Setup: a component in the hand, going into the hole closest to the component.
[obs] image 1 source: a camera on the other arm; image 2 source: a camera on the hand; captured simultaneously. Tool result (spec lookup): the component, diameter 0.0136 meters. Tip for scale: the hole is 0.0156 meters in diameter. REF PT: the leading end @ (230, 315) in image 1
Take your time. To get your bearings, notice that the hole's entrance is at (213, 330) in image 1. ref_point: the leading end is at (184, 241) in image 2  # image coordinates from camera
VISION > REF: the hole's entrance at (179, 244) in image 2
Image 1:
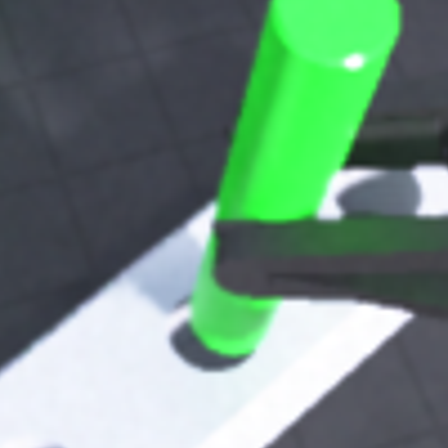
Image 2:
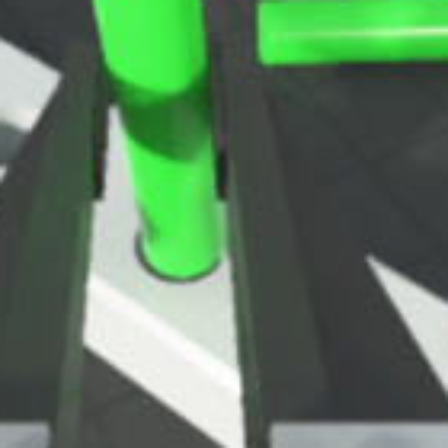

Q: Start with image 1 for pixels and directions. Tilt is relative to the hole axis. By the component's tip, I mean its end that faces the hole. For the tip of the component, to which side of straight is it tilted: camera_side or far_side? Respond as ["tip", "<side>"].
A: ["tip", "far_side"]

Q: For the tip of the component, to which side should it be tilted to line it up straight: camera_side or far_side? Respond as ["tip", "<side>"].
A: ["tip", "camera_side"]

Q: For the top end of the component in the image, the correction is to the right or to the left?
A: left

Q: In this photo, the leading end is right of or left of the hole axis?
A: Right

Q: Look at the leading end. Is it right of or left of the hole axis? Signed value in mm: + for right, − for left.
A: 3

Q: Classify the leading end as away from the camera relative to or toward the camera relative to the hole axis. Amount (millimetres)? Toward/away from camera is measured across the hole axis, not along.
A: Away, 1 mm

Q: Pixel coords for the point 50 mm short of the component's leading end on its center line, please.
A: (281, 166)

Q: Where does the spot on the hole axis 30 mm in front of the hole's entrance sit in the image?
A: (220, 231)

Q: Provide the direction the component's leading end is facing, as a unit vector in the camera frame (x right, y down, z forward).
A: [-0.10, 0.36, 0.93]

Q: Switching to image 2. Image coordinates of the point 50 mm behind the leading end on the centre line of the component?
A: (154, 43)

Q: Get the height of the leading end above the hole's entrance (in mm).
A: 4 mm

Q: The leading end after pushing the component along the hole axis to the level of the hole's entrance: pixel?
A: (184, 257)

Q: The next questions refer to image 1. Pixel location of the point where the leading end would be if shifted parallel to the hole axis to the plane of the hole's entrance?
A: (229, 327)

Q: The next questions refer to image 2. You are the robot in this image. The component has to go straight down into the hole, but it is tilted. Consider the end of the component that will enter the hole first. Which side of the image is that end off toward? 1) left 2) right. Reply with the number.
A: 2

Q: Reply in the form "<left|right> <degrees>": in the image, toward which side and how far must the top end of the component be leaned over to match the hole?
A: right 5
